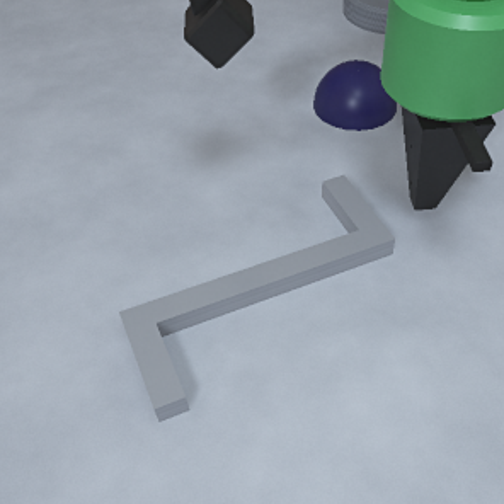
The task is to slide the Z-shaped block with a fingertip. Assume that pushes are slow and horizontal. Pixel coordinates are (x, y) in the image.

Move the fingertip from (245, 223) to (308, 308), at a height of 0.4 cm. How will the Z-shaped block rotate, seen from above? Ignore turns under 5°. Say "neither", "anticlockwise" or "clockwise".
clockwise

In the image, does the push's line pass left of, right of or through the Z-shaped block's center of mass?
Right of it

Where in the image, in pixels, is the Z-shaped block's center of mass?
(264, 281)

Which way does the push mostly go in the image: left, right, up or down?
down
